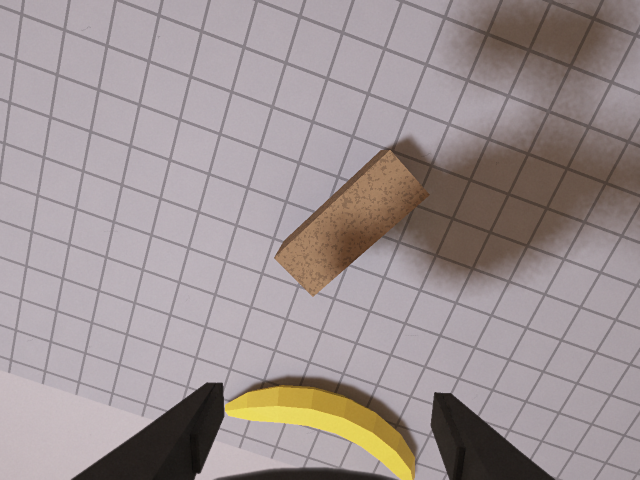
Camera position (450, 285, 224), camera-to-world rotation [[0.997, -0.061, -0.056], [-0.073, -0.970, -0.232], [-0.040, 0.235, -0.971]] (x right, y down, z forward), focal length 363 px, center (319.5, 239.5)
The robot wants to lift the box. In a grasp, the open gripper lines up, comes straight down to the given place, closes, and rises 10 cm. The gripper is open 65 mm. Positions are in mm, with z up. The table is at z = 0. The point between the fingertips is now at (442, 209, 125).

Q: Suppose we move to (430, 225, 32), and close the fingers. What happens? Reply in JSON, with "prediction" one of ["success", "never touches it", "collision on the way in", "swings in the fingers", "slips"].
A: {"prediction": "slips"}

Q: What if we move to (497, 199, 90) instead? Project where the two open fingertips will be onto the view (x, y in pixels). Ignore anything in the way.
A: (383, 359) and (545, 365)

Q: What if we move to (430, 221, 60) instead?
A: (236, 290) and (370, 295)

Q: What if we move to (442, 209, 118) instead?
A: (230, 384) and (426, 393)
